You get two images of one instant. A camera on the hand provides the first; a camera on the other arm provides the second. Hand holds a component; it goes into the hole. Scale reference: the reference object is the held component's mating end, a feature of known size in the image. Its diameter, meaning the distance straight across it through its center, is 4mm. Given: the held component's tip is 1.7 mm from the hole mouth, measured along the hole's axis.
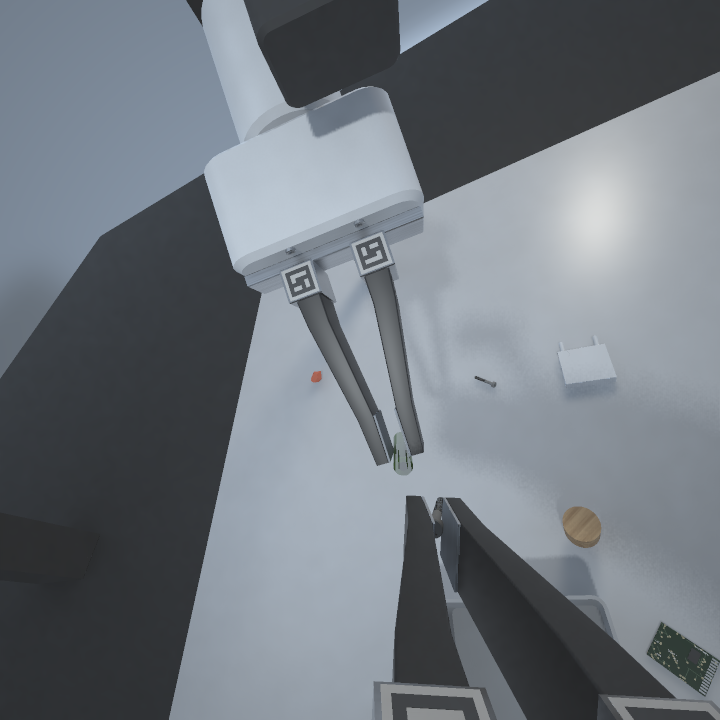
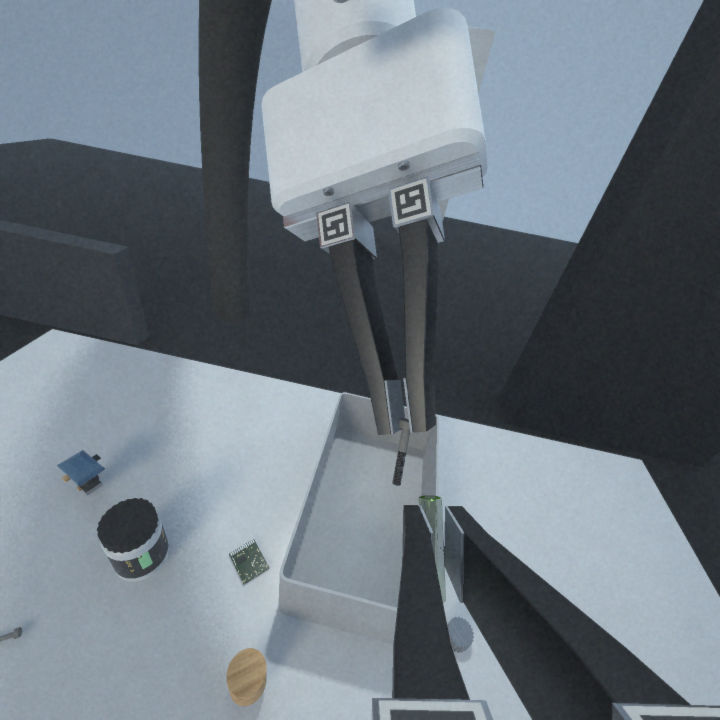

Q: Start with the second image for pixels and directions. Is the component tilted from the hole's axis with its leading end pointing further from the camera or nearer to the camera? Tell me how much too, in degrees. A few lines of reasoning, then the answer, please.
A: If it were straight, the component would be seen about 81° from end-on
It's seen about 71° from end-on
Its tail end leans 81 - 71 = 10° nearer to the camera, so its leading end points further from the camera
Answer: 10 degrees further

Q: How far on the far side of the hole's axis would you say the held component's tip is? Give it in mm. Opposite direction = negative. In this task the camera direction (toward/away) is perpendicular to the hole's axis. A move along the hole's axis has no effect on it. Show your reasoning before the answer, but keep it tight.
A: The second image: leading end at (396, 484), hole at (430, 497)
The first image: leading end at (441, 501), hole at (403, 466)
Let g be the gap along the axis, d the offset away from the second image's camera, and s the offset to the right in the second image
s ≈ -13.7 mm
In the second image it looks 5.0 mm out along the axis: 0.98 g + 0.19 d + 0.01 s = 5.0
In the first image it looks 15.4 mm out along the axis: 0.39 g + 0.91 d + 0.12 s = 15.4
Solving: g = 1.8 mm, d = 18.0 mm
Answer: 18.0

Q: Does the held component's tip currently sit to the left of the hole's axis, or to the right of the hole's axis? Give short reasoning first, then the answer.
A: Leading end at (396, 484), hole at (430, 497)
Gap along the axis ≈ 1.7 mm
Pushed straight in, it lands at (396, 488)
Its miss has a component of 33.4 px to the left
Scale that way ≈ 2.43 px/mm
Offset = 33.4 / 2.43 = 13.7 mm
Answer: left

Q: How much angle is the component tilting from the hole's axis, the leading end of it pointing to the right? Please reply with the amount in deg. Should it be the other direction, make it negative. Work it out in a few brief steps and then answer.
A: Leading end at (396, 484)
20 mm back along its center line: (404, 440)
If it were straight, that would be at (395, 438)
The difference has a component of 9.1 px to the right
At about 2.26 px/mm, that's 9.1 / 2.26 = 4.0 mm
Its tail end leans asin(4.0 / 20) = 12° that way, so its leading end points to the left
Answer: -12
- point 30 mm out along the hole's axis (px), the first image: (405, 499)
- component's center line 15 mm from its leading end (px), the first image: (437, 514)
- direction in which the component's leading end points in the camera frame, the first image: [0.32, 0.00, 0.95]
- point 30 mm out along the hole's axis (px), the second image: (427, 419)
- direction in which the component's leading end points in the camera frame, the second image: [-0.17, 0.98, 0.04]
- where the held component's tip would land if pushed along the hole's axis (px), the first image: (440, 499)
